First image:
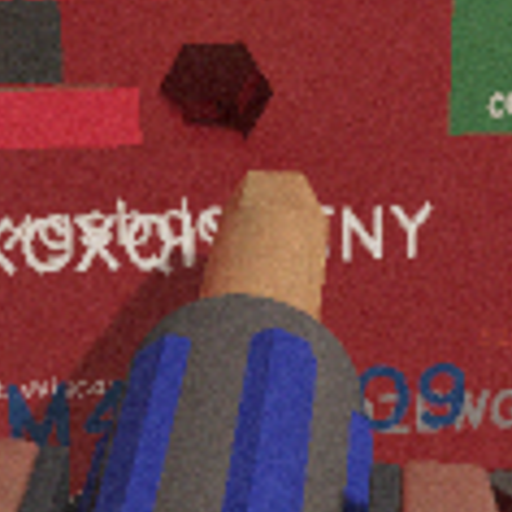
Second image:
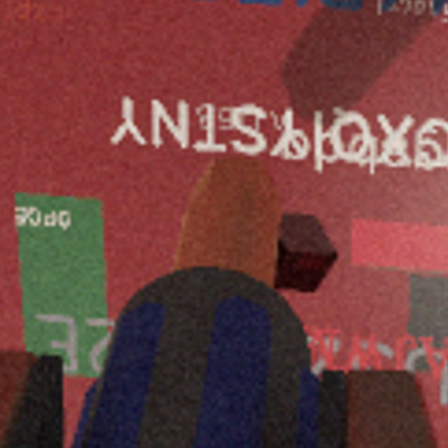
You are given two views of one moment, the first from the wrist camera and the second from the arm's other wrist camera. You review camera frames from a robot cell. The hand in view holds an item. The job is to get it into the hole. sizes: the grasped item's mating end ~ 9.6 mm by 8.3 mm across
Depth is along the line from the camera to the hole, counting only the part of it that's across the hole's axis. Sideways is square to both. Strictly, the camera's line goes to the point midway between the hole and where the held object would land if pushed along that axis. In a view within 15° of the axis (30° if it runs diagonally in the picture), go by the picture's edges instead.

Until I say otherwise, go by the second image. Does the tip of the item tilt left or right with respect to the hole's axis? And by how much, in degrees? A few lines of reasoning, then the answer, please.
Tip at (236, 193)
50 mm back along its center line: (200, 419)
If it were straight, that would be at (104, 401)
The difference has a component of 91.9 px right
At about 12.38 px/mm, that's 91.9 / 12.38 = 7.4 mm
Its back end leans asin(7.4 / 50) = 9° that way, so its tip points left
Answer: left, 9°

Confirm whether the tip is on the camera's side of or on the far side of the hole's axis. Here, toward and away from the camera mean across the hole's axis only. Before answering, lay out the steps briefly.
The second image: tip at (236, 193), hole at (291, 252)
The first image: tip at (274, 215), hole at (214, 94)
Let g be the gap along the axis, d the offset away from the second image's camera, and s the offset to the right in the second image
s ≈ -8.1 mm
In the second image it looks -2.8 mm out along the axis: 0.41 g + 0.91 d + 0.04 s = -2.8
In the first image it looks 11.3 mm out along the axis: 0.33 g - 0.73 d - 0.59 s = 11.3
Solving: g = 6.9 mm, d = -5.8 mm
Answer: camera's side

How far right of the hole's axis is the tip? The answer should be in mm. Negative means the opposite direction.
-8.1

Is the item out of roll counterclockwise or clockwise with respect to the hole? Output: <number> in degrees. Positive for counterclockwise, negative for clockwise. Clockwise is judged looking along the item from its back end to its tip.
-2

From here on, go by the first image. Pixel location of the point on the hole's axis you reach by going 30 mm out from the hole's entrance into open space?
(244, 222)

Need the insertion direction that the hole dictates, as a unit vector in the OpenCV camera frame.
[-0.16, -0.50, 0.85]

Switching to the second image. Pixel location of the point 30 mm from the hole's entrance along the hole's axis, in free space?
(231, 367)

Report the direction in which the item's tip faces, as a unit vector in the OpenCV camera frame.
[-0.01, -0.48, 0.88]

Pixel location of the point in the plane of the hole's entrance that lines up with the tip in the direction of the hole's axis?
(250, 172)

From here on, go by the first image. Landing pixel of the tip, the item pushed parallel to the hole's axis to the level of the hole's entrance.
(267, 187)

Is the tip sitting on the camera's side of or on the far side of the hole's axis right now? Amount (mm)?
far side, 9.6 mm

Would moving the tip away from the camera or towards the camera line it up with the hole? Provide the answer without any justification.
towards
